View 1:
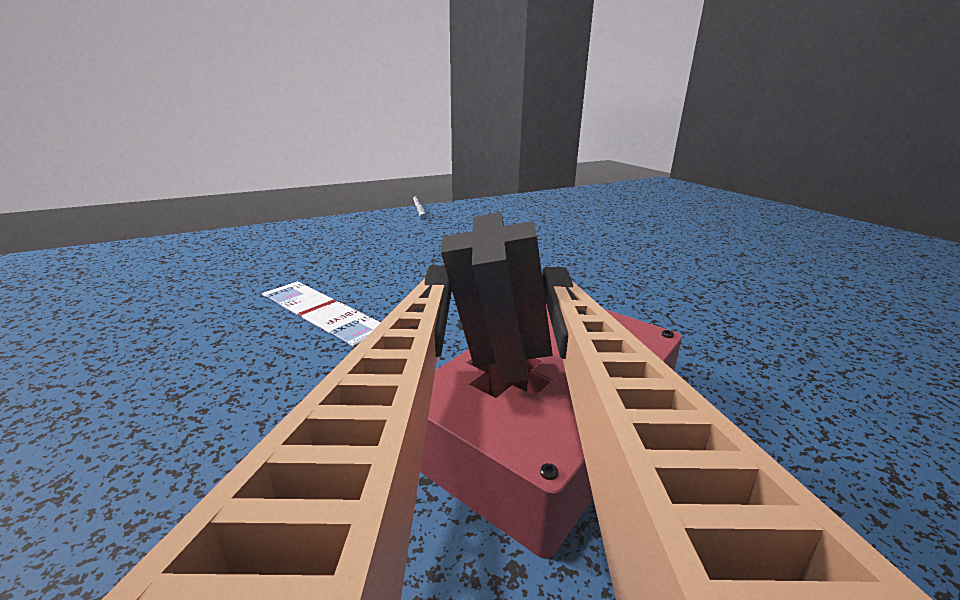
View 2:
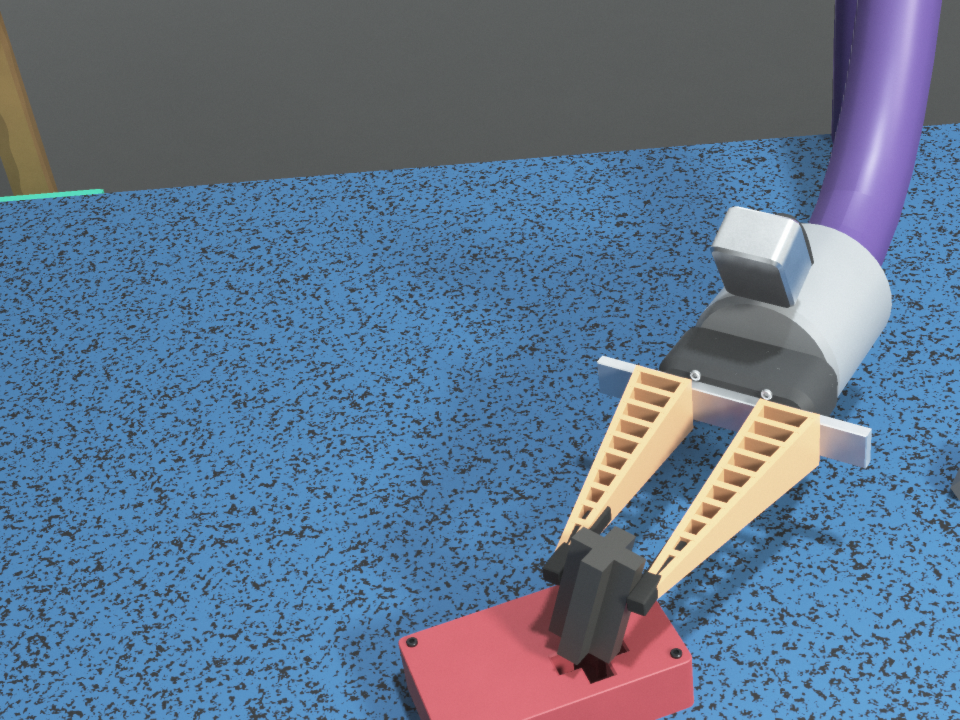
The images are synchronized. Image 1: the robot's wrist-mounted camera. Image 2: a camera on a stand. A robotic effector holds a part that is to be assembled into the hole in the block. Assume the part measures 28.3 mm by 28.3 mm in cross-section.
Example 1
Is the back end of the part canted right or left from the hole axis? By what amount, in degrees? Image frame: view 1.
Left, 11°

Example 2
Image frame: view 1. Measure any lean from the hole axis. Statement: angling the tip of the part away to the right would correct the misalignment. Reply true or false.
false

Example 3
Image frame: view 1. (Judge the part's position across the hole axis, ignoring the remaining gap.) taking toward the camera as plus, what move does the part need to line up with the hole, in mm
+1.0 mm

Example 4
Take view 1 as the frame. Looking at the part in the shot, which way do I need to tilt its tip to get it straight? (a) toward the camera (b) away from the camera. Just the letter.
a
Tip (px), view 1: (512, 352)
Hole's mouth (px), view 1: (509, 370)
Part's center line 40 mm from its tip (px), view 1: (493, 261)
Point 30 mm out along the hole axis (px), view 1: (512, 297)
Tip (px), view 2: (583, 640)
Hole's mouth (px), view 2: (588, 653)
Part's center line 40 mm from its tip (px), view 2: (604, 565)
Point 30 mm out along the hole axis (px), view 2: (582, 600)
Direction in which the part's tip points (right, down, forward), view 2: [-0.16, 0.83, 0.54]
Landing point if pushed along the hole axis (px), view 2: (585, 653)
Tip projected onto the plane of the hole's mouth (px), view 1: (511, 369)

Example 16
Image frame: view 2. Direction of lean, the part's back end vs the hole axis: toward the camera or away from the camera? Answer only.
Away

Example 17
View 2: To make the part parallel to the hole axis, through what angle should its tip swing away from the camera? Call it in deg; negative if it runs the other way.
3
